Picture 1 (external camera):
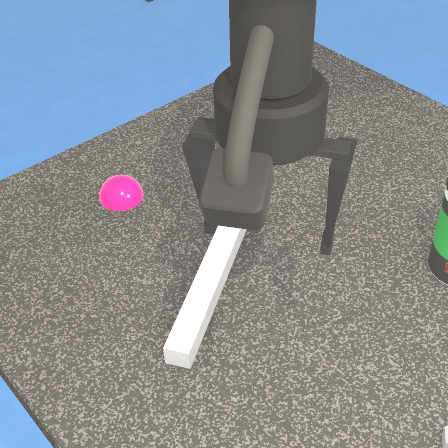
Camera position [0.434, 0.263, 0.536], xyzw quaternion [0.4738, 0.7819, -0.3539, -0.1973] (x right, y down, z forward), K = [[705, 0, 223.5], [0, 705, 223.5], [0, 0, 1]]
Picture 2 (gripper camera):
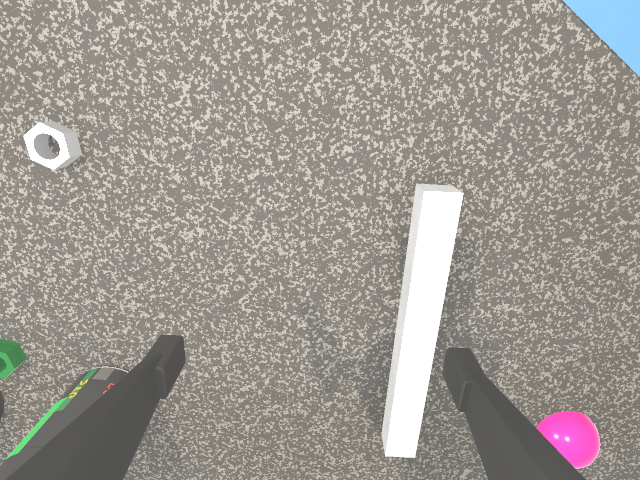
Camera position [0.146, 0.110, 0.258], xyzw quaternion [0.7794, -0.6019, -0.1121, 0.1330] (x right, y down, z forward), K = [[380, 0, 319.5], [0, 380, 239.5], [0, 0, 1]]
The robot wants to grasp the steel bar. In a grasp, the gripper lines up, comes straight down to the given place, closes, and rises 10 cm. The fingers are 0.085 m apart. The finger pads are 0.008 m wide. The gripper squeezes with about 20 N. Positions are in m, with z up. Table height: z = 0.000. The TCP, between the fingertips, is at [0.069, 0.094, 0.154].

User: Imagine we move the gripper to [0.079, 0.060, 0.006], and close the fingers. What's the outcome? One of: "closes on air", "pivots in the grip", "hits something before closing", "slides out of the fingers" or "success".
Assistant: hits something before closing

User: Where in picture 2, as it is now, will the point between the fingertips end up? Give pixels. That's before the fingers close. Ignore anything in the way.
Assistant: [371, 219]

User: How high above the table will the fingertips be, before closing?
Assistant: 0.006 m

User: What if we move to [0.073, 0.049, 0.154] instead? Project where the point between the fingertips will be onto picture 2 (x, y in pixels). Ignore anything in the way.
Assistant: [447, 374]

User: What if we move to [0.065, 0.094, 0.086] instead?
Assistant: [316, 276]

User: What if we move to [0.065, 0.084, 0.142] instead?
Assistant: [338, 349]

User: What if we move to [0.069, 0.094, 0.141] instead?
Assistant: [315, 334]

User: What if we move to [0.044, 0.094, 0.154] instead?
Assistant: [297, 412]

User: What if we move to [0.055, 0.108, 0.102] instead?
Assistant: [280, 304]

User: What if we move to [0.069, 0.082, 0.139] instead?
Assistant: [347, 337]

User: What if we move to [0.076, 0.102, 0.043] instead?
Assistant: [309, 226]
